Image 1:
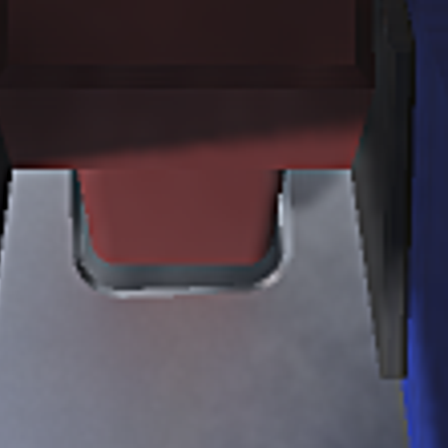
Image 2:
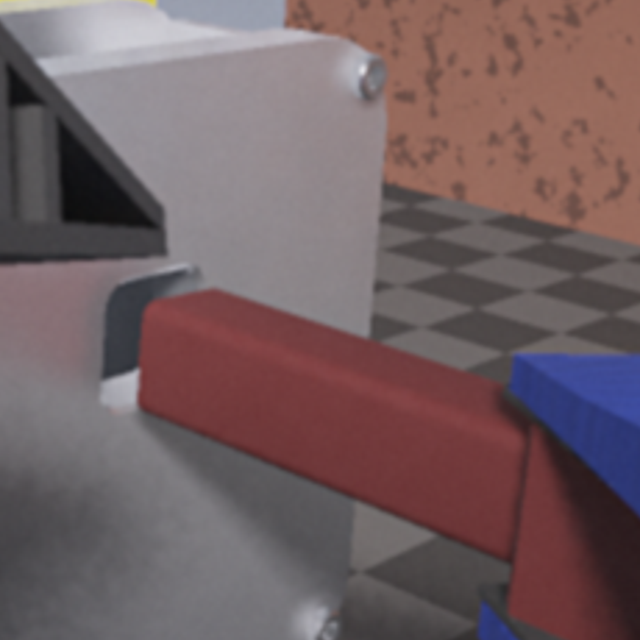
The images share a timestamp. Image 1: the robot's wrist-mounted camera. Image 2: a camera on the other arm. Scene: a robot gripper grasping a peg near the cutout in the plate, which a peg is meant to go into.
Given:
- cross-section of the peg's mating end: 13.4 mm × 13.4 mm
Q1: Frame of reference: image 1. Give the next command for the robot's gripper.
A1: Twist the peg 3 degrees anticlockwise, as seen from its back end. Then slide it straight in.
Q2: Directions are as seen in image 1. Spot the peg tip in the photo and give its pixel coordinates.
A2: [181, 175]
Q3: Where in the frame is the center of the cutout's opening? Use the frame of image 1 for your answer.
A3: [180, 185]
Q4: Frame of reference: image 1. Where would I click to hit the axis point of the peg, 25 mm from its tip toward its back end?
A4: [181, 104]
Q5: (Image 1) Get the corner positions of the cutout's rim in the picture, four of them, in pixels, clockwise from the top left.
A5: [75, 91], [276, 82], [287, 281], [82, 290]
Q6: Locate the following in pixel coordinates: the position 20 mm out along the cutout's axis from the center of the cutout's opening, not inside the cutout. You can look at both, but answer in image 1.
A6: [180, 132]
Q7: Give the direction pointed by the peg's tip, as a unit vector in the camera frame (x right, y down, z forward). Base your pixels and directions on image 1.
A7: [0.00, 0.25, 0.97]
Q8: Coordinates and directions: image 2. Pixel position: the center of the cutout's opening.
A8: [154, 338]
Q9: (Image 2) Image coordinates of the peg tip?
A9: [180, 349]
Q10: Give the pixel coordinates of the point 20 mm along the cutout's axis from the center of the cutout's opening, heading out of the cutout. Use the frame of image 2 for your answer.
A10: [285, 387]
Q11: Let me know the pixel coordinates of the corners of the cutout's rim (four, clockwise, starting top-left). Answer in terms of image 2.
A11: [109, 287], [202, 264], [195, 386], [104, 414]
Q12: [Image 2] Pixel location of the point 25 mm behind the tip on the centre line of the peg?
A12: [353, 413]
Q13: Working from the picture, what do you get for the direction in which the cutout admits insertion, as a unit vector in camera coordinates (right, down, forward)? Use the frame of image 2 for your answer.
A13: [-0.67, -0.20, 0.72]
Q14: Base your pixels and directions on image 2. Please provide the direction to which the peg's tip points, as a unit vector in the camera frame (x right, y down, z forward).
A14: [-0.67, -0.20, 0.72]
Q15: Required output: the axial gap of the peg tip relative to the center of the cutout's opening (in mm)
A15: 4.3
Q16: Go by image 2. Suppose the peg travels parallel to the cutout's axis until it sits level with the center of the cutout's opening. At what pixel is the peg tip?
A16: [154, 339]
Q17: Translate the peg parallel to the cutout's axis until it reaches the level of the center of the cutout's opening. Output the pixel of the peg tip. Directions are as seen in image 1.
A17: [181, 185]
